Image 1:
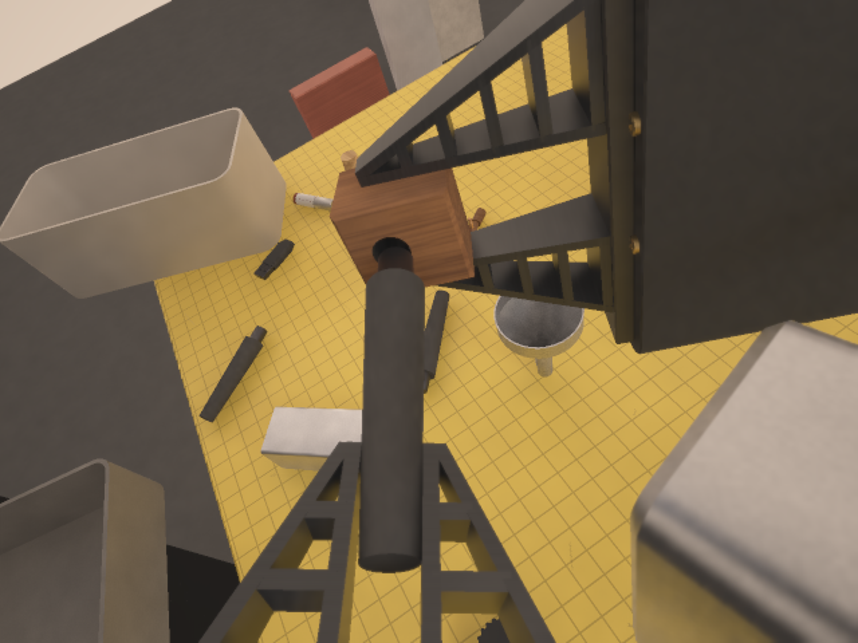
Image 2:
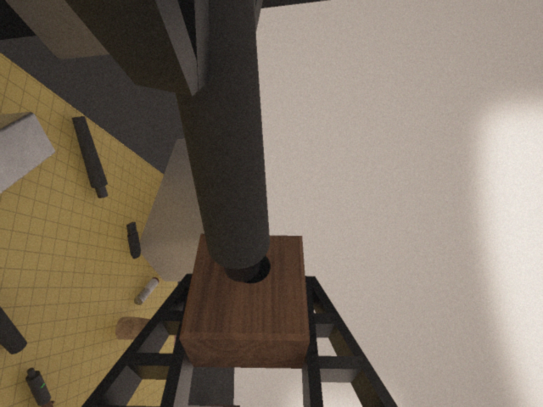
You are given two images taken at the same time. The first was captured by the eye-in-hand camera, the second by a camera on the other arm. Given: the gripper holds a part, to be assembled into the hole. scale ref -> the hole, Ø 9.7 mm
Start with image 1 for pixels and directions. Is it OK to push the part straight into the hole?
Not yet. Tilt the part's rear end 2° left, pivoting on its tip. Move the part 1.3 mm left and 2.1 mm towards the camera. Then slide it straight in.

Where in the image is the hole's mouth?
(391, 252)

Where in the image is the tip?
(396, 259)

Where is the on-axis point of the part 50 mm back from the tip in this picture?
(392, 428)

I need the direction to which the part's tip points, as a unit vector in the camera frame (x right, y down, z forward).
[-0.03, -0.74, 0.67]

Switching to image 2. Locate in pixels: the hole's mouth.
(251, 266)

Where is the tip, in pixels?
(242, 266)

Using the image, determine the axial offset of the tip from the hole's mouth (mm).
0.3 mm

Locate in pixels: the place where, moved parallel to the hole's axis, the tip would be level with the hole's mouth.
(242, 267)

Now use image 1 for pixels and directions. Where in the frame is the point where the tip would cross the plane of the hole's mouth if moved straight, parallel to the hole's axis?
(396, 259)

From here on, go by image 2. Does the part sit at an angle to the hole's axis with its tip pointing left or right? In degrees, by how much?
right, 1°

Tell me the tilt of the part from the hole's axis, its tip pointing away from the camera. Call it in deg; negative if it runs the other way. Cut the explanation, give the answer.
1
